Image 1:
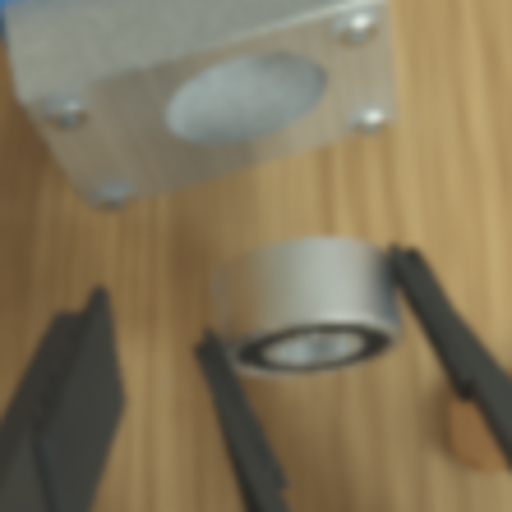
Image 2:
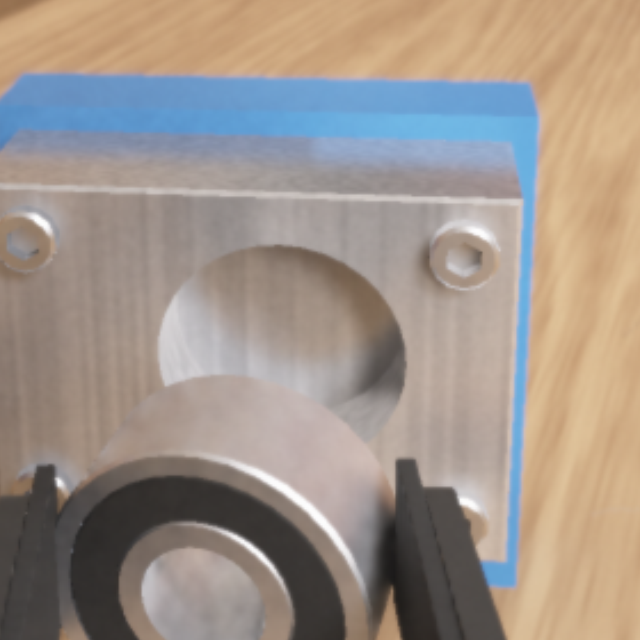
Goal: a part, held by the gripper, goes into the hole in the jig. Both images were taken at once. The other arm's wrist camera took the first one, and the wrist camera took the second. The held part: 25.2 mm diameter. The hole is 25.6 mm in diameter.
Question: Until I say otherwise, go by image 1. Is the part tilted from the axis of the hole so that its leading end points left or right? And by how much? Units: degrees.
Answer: Right, 10°
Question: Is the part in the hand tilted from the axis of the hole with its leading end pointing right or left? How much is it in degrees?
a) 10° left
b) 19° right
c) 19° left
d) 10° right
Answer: d
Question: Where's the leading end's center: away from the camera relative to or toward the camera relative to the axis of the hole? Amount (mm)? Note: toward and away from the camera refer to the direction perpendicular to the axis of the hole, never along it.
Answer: Toward, 2 mm
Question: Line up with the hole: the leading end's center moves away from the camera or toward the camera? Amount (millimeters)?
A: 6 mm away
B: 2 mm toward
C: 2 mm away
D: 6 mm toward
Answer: C
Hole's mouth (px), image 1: [248, 100]
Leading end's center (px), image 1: [303, 272]
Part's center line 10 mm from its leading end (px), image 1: [312, 338]
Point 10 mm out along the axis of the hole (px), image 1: [265, 156]
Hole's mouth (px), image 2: [280, 359]
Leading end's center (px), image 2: [247, 515]
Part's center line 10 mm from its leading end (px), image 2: [209, 591]
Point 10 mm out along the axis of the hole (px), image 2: [271, 409]
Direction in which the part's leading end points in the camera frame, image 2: [0.31, -0.28, 0.91]
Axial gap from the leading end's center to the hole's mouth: 31 mm
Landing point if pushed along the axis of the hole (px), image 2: [281, 340]
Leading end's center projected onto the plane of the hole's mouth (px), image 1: [247, 93]
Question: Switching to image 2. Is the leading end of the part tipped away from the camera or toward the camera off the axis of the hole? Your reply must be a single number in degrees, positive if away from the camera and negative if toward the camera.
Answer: -2
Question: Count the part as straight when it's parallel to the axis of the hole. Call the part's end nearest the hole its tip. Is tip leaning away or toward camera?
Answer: toward
